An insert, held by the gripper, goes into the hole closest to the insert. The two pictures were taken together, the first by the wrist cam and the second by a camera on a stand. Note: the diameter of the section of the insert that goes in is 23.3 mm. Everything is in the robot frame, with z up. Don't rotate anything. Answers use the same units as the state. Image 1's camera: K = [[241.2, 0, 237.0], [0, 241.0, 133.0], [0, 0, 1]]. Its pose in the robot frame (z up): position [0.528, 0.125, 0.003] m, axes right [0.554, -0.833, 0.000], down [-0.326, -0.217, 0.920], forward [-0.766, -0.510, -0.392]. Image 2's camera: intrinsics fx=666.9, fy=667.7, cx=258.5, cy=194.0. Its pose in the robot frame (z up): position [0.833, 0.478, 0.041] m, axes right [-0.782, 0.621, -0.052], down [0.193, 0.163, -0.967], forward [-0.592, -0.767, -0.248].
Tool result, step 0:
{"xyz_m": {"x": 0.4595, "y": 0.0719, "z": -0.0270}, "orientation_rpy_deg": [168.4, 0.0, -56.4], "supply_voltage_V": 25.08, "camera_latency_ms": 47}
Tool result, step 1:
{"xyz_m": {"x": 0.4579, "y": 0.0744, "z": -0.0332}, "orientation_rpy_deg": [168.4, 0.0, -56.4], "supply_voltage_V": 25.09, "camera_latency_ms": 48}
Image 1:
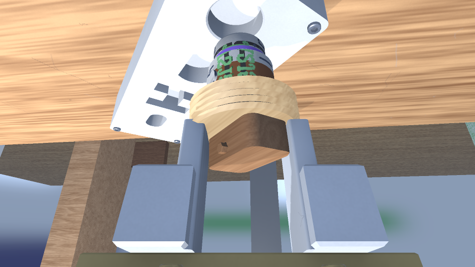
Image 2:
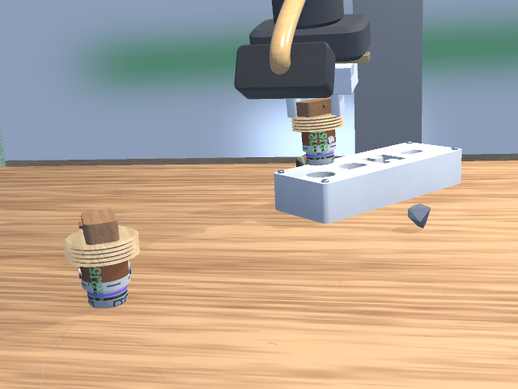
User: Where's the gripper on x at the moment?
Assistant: 0.4579
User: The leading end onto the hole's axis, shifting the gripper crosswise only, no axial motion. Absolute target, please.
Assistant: {"x": 0.4646, "y": 0.0809, "z": -0.0332}
